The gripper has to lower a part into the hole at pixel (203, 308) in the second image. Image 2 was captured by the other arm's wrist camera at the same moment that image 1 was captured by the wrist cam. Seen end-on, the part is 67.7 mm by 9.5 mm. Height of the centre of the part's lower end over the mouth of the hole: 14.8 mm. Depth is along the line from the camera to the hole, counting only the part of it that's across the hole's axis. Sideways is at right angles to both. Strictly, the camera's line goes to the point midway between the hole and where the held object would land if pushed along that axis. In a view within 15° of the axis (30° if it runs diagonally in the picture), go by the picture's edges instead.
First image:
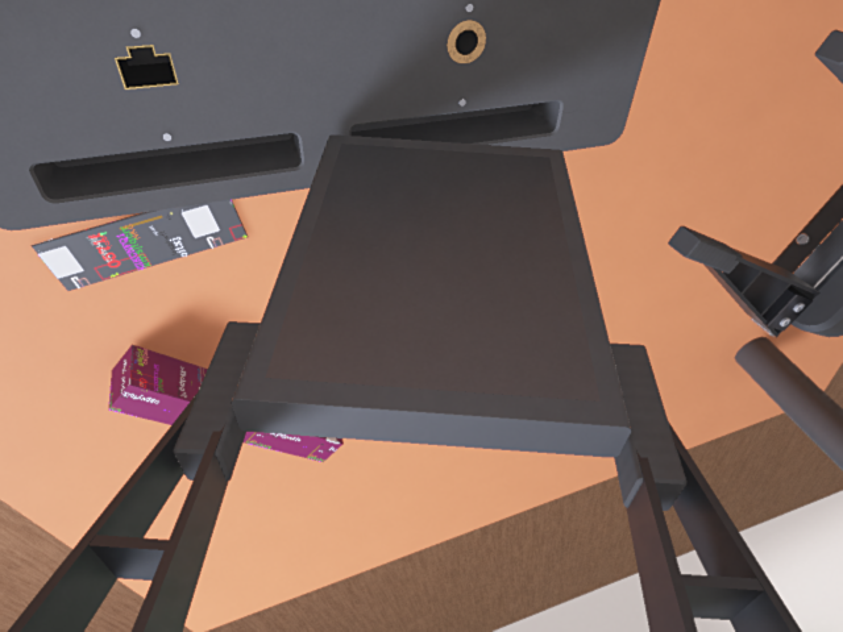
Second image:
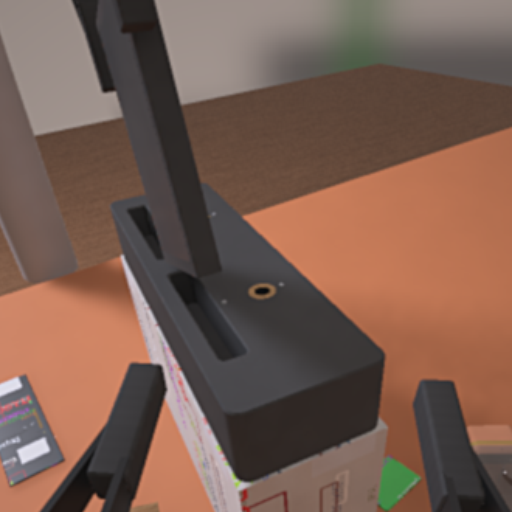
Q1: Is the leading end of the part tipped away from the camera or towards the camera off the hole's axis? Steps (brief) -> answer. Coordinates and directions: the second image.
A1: If it were straight, the part would be seen about 62° from end-on
It's seen about 82° from end-on
Its rear end leans 82 - 62 = 20° away from the camera, so its leading end points towards the camera
=> Towards

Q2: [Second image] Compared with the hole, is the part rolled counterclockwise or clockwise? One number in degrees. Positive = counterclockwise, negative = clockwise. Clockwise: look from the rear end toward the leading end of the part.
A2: -1

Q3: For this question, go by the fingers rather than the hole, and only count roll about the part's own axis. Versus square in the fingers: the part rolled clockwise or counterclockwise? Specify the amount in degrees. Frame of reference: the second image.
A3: Clockwise, 1°

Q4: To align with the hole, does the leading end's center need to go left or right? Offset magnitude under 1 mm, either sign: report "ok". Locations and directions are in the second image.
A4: Right

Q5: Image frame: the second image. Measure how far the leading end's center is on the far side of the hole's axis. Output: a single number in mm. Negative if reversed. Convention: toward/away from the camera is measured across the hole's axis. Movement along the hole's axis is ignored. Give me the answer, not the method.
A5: +10.1
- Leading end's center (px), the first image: (444, 157)
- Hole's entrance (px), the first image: (460, 130)
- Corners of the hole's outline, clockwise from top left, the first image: (350, 127), (562, 101), (556, 133), (353, 160)
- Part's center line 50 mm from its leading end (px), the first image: (438, 265)
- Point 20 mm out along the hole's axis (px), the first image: (484, 161)
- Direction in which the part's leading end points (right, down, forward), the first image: [0.06, -0.69, 0.72]
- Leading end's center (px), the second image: (189, 265)
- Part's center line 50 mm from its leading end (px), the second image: (153, 132)
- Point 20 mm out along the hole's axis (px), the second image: (195, 265)
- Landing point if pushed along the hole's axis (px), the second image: (195, 296)
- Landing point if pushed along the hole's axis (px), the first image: (428, 134)

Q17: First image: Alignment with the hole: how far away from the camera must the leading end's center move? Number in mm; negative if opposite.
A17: +6.1
